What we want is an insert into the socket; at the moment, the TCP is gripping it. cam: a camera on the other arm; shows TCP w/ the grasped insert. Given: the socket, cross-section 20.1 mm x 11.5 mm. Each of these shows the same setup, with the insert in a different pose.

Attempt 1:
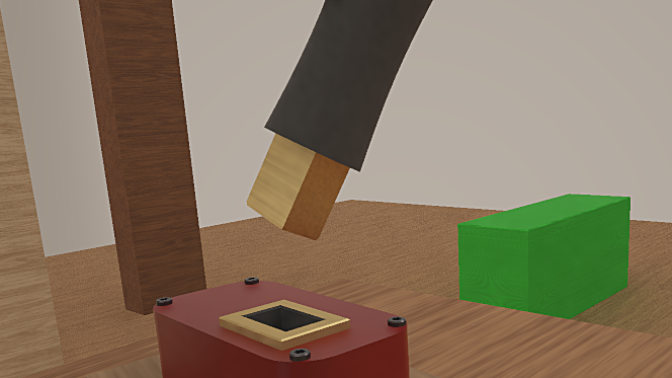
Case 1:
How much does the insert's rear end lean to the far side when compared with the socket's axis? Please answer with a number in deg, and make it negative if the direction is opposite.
0
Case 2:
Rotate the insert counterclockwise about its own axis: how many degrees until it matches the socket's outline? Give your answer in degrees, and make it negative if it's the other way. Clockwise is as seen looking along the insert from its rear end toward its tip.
3
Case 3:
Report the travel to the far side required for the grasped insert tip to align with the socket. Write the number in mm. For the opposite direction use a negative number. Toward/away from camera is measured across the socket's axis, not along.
2.5
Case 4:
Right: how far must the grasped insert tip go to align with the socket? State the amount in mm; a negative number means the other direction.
-1.6
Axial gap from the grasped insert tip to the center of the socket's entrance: 25.7 mm

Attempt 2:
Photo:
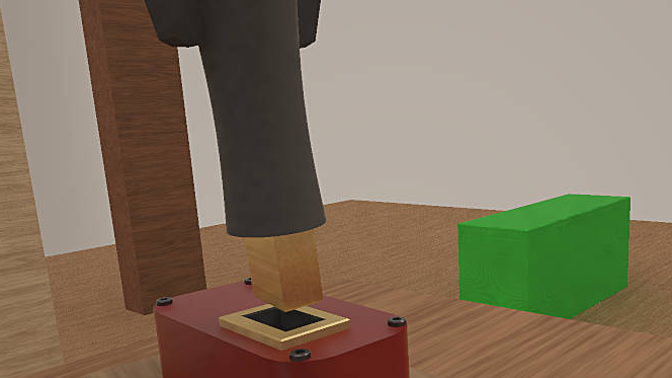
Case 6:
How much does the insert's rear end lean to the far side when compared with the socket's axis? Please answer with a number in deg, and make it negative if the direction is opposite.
-2
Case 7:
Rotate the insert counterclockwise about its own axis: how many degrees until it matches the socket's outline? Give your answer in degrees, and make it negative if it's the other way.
9
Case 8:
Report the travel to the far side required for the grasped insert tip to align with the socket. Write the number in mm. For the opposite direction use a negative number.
-0.6
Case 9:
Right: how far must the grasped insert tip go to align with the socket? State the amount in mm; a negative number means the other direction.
-1.7
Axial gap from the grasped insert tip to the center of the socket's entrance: 4.7 mm

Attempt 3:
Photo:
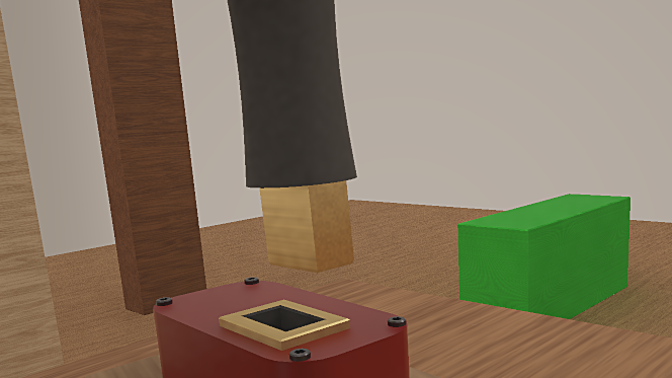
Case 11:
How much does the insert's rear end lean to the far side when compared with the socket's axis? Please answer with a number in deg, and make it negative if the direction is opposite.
1
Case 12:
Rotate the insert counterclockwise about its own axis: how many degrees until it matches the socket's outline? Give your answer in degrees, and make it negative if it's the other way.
-1
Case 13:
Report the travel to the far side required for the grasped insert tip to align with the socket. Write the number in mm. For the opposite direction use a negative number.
13.4
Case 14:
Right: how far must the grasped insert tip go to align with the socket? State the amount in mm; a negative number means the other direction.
-8.2
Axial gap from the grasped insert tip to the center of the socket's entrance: 16.8 mm

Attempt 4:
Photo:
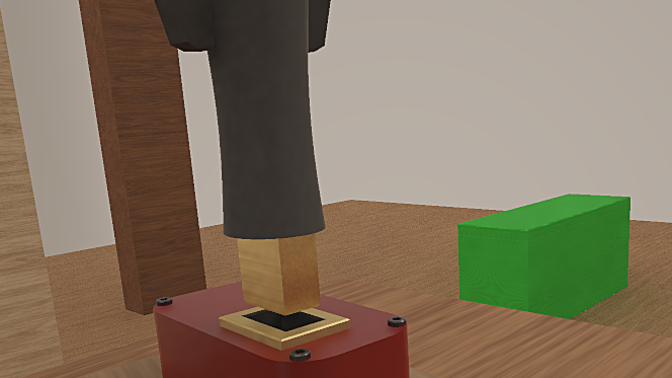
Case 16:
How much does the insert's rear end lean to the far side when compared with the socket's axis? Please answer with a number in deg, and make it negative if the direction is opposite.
0
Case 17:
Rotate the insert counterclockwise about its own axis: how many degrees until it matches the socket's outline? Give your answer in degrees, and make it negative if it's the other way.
0
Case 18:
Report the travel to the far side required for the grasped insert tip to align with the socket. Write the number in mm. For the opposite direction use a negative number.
0.0
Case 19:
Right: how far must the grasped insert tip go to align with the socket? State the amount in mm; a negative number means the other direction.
0.0
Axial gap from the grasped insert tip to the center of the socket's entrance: 3.7 mm

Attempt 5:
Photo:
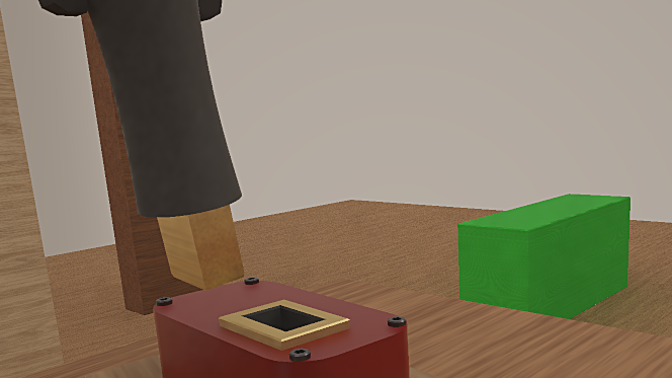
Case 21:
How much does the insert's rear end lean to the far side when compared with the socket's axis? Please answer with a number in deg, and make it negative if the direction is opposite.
-5
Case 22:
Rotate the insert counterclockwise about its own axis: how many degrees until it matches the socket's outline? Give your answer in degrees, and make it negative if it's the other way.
2
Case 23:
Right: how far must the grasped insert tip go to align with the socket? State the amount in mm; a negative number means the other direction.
17.9
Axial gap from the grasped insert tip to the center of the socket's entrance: 12.1 mm

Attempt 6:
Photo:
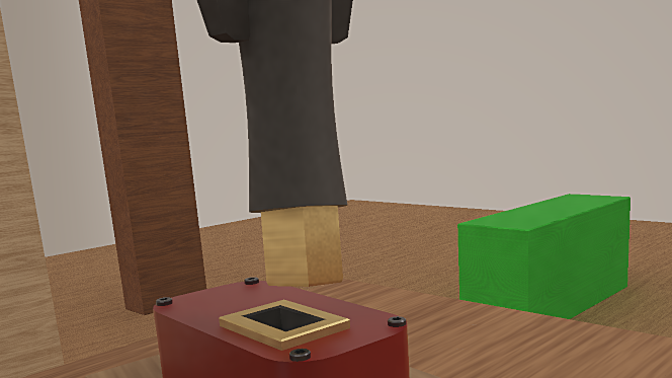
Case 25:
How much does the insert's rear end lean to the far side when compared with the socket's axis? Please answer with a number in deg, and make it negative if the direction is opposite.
10
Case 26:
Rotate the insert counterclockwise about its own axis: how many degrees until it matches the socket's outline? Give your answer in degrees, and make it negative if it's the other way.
0
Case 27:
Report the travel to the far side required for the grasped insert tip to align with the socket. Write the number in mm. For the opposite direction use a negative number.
-1.6
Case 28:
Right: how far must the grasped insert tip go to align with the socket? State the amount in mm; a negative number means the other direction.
-6.4
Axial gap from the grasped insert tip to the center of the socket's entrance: 8.2 mm

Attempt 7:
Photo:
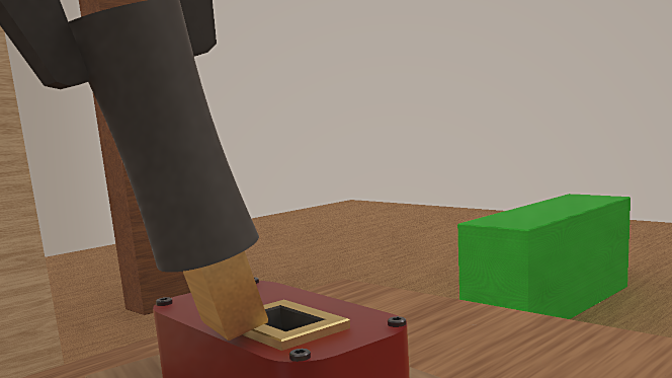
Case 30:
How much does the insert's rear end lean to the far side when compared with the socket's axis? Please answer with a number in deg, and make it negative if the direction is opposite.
-4
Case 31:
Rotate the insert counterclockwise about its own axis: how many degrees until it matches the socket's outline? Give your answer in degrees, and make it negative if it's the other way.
10
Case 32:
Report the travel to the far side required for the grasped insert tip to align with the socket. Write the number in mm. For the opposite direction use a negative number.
4.7
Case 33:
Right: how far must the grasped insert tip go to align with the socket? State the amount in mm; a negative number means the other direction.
12.2
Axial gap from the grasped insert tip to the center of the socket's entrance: 1.4 mm

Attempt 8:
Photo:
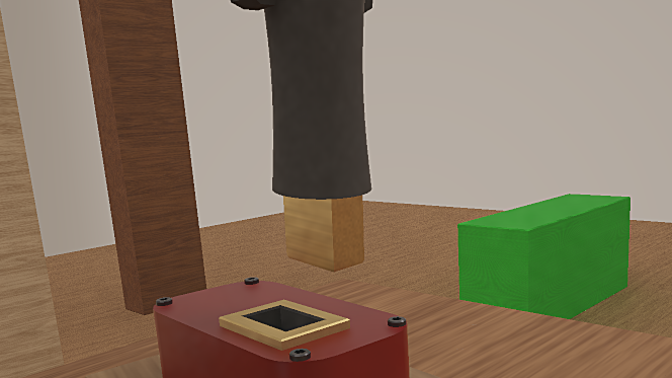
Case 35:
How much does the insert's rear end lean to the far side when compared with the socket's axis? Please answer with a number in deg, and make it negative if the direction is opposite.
-5
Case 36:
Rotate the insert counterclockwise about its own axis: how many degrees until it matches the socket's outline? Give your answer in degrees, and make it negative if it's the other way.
-3
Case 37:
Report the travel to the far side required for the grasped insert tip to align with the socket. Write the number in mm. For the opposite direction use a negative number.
-8.0
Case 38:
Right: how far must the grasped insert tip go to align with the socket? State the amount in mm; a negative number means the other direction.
-12.5
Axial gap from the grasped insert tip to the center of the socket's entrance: 12.7 mm
